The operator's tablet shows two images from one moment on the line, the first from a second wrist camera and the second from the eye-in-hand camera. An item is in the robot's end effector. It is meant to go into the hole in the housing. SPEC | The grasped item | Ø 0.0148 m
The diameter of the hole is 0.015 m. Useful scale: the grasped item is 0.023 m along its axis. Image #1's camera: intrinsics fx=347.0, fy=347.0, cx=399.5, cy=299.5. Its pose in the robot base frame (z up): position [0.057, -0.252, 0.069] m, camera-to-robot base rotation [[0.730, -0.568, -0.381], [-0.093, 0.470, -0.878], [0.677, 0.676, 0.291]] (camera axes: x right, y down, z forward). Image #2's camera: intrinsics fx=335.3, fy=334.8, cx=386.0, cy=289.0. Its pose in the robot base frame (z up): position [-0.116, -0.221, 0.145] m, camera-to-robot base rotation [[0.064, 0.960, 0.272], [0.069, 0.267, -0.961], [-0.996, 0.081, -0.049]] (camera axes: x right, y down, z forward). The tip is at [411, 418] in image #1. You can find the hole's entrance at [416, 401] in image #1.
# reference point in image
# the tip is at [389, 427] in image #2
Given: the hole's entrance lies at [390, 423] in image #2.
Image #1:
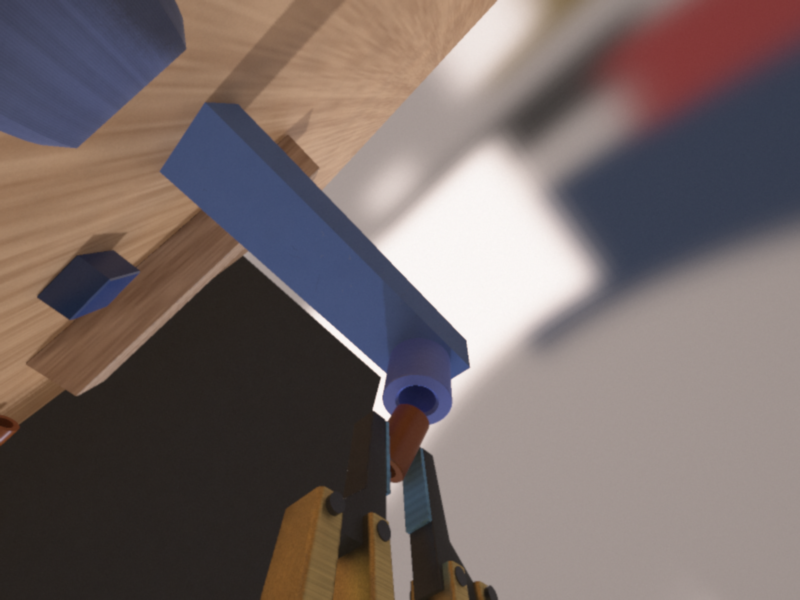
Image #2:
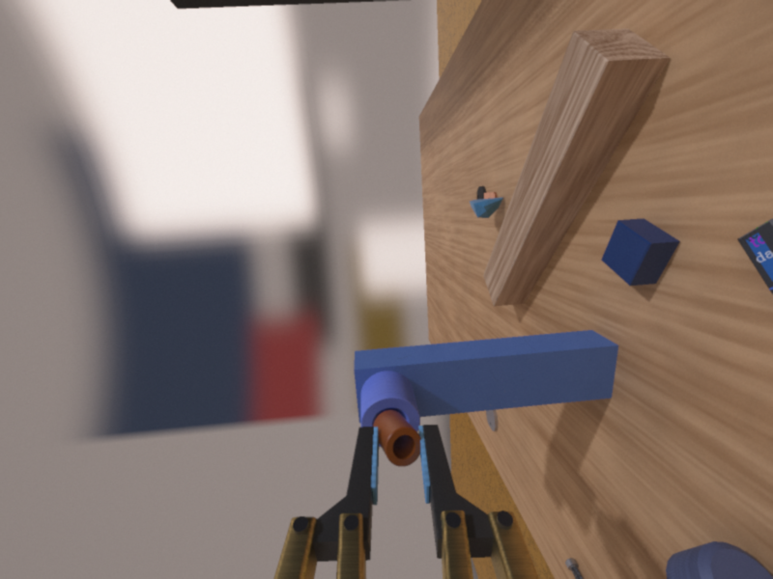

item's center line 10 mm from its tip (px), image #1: [400, 438]
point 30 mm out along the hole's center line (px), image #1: [412, 470]
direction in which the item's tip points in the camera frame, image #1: [0.44, -0.48, 0.76]
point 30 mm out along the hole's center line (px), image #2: [397, 475]
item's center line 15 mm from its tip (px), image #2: [398, 439]
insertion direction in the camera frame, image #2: [-0.07, -0.27, 0.96]
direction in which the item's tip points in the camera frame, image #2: [-0.24, 0.06, 0.97]
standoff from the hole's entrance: 6 mm
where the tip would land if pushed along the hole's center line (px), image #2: [388, 418]
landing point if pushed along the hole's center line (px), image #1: [412, 406]

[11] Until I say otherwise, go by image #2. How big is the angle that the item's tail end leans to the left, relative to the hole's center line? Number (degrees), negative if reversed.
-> -12

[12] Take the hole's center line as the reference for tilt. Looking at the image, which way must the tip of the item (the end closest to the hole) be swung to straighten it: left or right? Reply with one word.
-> right

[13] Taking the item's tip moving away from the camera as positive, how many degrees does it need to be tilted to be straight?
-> -18°

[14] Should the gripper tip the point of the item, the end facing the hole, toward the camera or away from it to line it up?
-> Toward the camera

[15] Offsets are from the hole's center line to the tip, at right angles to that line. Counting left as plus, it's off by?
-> 1 mm

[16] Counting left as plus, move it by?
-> -1 mm

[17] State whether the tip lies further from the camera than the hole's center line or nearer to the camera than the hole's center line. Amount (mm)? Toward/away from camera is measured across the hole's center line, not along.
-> 3 mm nearer

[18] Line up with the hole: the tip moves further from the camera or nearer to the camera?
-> further

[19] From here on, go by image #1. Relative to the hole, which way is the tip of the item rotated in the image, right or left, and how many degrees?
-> Right, 21 degrees

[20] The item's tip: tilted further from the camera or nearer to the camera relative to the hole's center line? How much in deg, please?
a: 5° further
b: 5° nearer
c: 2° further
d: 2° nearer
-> b

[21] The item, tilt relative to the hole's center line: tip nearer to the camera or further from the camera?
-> nearer
